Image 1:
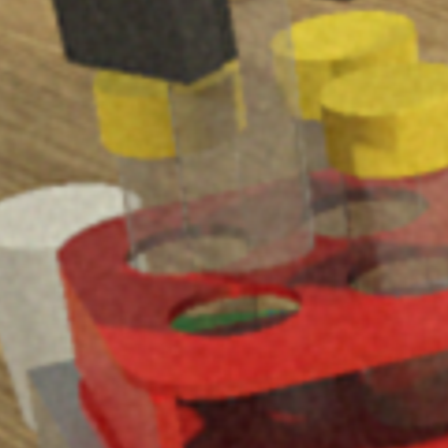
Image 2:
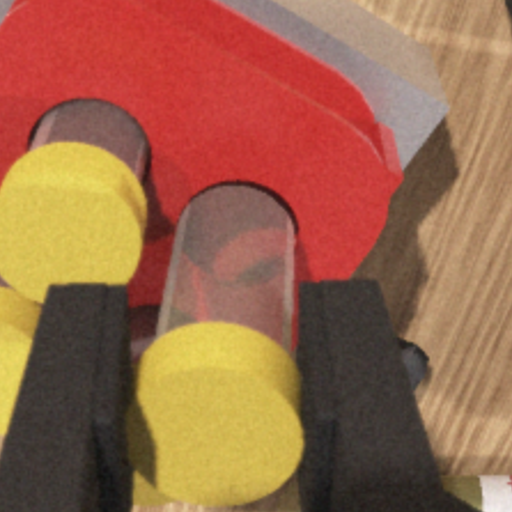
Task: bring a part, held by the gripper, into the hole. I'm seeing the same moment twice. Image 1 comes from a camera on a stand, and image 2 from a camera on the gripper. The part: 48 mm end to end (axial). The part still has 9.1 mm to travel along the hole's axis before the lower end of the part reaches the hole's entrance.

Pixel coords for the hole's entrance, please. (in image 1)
(234, 309)
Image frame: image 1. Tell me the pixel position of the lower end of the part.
(252, 255)
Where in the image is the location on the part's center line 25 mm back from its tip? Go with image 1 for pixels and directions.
(231, 79)
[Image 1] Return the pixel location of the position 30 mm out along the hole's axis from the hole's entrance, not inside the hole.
(206, 105)
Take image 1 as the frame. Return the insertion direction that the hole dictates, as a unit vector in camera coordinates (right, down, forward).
[0.13, 0.84, 0.52]
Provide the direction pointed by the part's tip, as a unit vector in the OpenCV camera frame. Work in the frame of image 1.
[0.11, 0.87, 0.49]
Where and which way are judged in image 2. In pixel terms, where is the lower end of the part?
(235, 234)
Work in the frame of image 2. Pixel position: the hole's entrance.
(237, 235)
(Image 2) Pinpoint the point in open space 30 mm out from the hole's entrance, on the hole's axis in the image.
(233, 341)
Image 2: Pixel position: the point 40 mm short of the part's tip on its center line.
(216, 398)
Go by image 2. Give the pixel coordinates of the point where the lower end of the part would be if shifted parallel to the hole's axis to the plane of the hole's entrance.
(237, 206)
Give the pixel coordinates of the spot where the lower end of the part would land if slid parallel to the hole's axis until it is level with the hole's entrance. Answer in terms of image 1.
(260, 316)
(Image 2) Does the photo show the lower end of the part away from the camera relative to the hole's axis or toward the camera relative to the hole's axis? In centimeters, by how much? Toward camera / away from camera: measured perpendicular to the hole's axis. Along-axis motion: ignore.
toward, 0.51 cm
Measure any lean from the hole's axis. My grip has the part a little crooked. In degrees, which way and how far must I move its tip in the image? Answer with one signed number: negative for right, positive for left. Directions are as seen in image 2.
2°
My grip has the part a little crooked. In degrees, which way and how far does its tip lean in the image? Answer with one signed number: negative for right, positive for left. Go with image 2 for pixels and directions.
-2°
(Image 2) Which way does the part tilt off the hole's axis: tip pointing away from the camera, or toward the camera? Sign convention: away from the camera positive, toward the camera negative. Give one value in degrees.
-1
